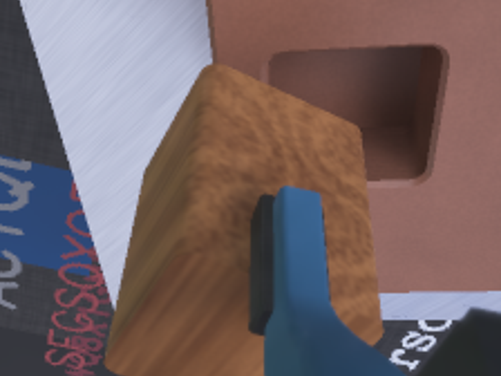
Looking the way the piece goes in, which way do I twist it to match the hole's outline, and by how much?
Counterclockwise, 31°
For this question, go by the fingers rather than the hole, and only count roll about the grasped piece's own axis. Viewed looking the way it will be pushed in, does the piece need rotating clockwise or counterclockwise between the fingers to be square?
counterclockwise
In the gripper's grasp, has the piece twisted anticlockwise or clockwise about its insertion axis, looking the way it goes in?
Clockwise
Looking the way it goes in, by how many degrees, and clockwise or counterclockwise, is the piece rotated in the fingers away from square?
It's rotated 13° clockwise away from square.
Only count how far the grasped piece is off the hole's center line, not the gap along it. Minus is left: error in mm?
-18.2 mm
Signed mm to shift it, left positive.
-18.2 mm
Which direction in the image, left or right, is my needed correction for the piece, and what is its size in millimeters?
Right, 18.2 mm
